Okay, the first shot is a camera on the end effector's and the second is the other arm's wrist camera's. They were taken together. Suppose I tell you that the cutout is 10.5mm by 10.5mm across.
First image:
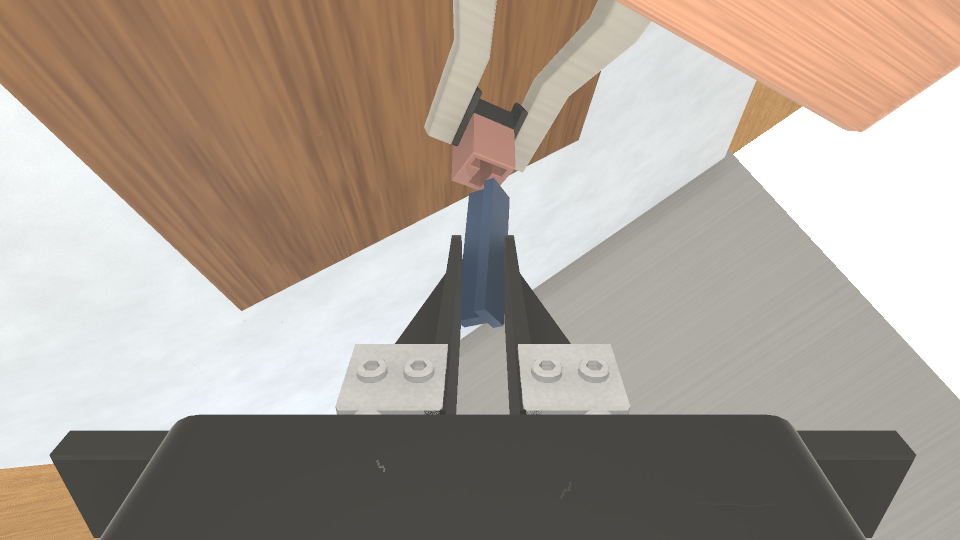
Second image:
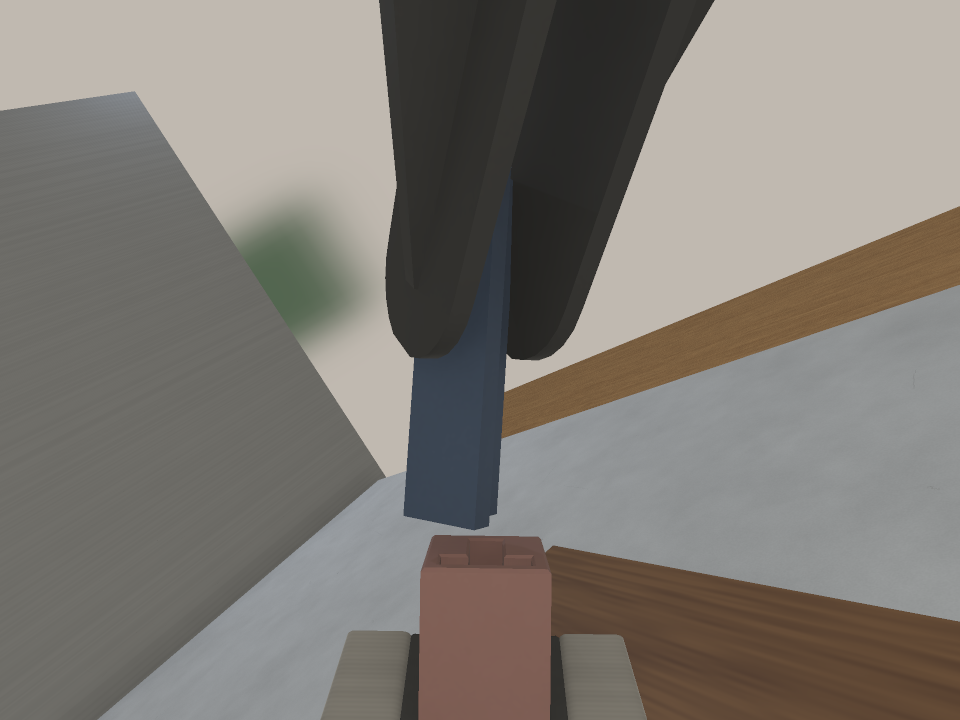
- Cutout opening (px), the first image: (483, 175)
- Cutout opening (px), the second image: (486, 550)
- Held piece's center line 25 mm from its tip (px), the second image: (474, 316)
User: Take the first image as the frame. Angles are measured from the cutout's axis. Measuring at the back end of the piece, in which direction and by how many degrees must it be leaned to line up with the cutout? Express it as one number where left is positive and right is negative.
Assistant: -4°
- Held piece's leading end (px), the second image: (461, 517)
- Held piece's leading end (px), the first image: (486, 192)
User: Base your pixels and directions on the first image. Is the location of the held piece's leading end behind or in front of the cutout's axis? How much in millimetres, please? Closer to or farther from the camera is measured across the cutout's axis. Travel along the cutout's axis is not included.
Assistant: Behind, 4 mm
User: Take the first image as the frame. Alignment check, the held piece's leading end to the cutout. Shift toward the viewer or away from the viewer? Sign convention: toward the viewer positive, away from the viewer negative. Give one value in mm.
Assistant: +4
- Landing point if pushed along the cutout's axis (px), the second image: (461, 543)
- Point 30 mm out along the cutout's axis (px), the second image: (489, 298)
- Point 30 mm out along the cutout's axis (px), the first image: (483, 258)
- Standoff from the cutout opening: 3 mm
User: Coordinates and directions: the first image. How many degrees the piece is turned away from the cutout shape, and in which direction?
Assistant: 32° clockwise
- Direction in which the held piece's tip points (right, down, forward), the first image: [0.06, -0.84, 0.53]
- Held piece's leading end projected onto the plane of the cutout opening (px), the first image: (486, 184)
